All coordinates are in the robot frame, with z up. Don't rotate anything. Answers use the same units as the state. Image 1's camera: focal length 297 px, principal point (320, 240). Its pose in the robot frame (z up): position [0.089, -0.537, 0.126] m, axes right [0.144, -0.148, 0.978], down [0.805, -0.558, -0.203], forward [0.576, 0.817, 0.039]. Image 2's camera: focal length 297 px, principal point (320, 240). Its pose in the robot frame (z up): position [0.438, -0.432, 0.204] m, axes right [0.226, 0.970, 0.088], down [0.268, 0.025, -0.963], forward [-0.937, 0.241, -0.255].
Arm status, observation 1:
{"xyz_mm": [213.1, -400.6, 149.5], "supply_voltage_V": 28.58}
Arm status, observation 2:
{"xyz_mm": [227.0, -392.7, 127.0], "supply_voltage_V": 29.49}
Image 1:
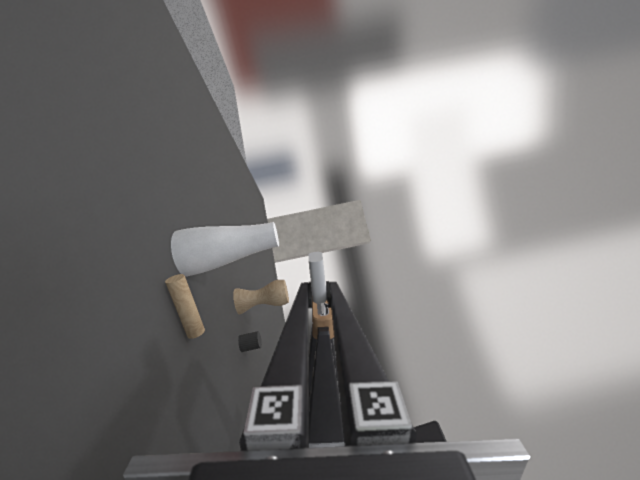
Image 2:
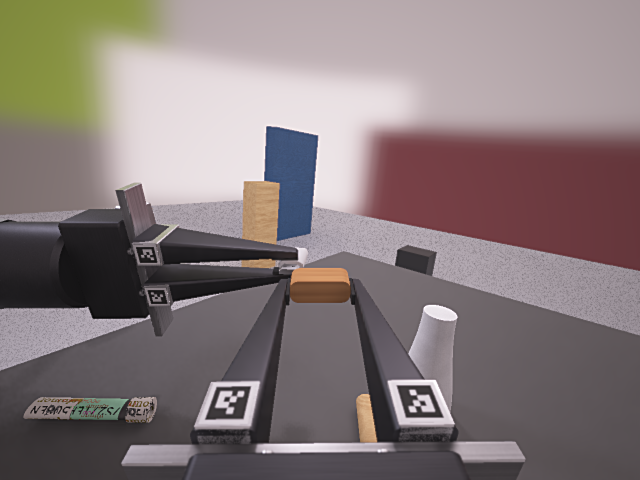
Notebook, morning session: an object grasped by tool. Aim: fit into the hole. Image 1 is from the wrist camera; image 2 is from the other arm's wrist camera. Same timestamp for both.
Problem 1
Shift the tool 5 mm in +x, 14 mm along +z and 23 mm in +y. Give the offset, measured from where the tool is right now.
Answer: [5.0, 23.0, 14.0]

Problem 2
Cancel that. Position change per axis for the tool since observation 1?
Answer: [13.9, 7.9, -22.5]

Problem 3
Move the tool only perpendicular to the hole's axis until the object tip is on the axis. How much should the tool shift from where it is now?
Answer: [3.6, 14.4, 4.0]
